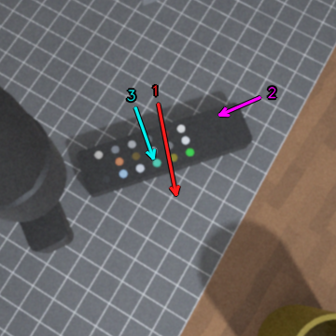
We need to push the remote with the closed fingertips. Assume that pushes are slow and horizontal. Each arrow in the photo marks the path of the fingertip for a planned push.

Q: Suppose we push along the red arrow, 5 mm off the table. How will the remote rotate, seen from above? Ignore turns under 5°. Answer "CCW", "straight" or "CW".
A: CW
